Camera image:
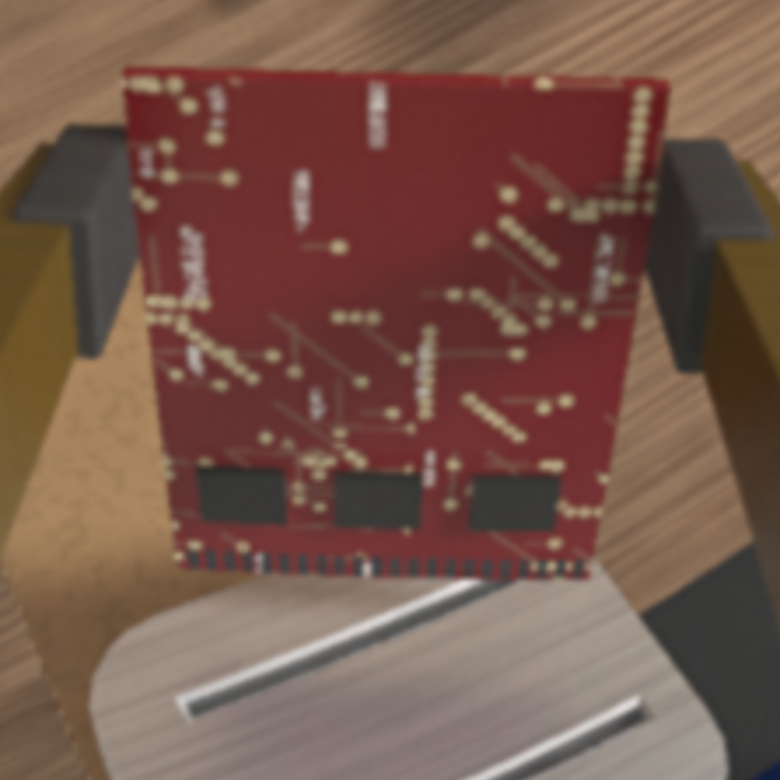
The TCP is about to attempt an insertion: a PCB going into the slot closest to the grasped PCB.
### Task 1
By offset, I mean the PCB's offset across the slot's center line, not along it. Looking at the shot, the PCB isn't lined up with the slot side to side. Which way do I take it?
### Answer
Left
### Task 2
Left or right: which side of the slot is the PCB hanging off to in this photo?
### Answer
right
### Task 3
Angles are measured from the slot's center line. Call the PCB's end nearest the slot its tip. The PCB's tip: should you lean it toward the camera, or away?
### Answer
away
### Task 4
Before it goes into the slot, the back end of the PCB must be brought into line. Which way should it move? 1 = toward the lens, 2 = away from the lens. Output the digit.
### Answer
1
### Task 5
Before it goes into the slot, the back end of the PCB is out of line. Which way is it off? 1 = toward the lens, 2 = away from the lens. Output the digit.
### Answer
2
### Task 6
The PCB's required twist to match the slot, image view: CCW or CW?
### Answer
CCW
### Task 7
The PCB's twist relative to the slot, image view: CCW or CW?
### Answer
CW
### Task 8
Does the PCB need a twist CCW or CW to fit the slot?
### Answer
It needs a 28° twist CCW.
